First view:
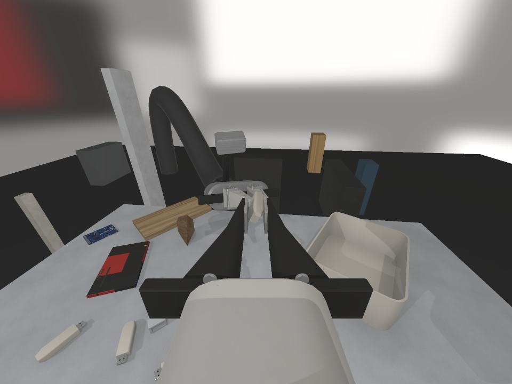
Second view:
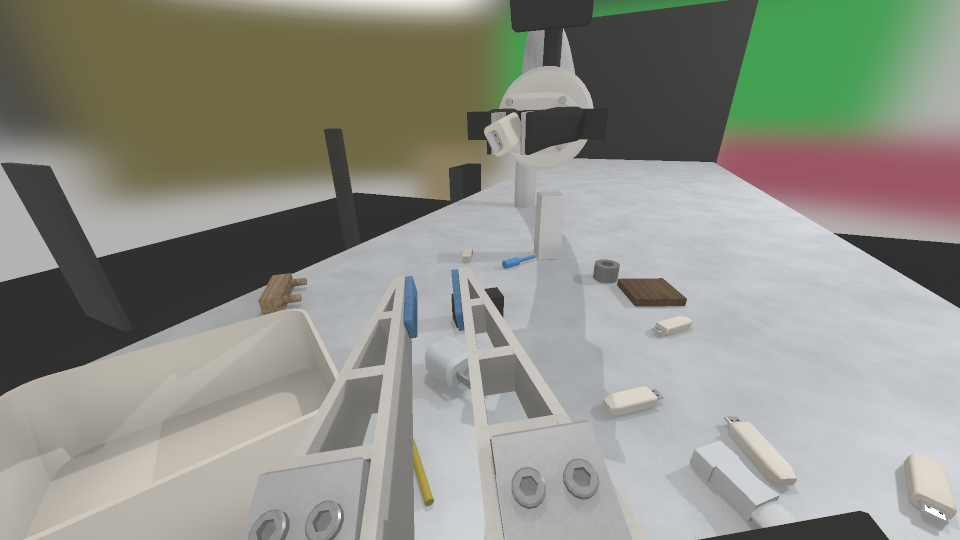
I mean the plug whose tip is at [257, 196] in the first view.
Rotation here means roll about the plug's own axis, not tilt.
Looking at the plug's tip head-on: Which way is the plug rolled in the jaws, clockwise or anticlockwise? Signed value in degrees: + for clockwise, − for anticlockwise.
-26
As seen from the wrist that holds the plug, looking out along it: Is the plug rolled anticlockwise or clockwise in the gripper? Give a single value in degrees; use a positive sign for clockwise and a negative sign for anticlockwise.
26
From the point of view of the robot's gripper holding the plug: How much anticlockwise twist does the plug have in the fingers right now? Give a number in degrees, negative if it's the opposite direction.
-26
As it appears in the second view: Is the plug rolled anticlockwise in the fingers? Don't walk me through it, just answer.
yes
